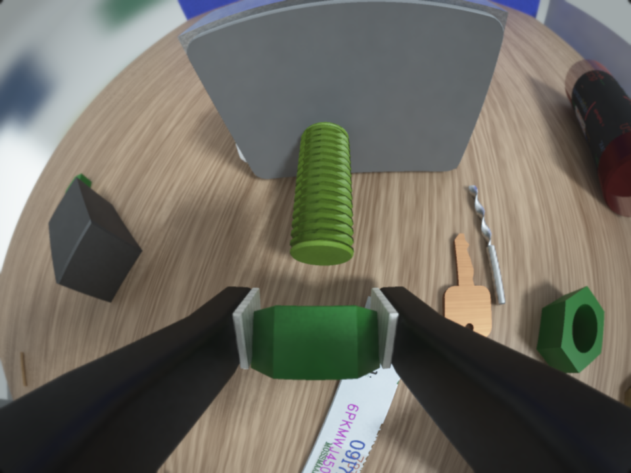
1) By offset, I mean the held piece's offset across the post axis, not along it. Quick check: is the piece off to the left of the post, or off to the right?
It's off to the left.
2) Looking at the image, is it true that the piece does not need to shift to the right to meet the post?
No
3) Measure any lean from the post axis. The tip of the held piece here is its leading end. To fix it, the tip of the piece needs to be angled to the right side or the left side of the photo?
It needs to be angled to the right side.
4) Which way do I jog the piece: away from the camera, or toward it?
toward
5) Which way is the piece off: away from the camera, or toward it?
away
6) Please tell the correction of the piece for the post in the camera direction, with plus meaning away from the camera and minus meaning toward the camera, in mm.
-2 mm
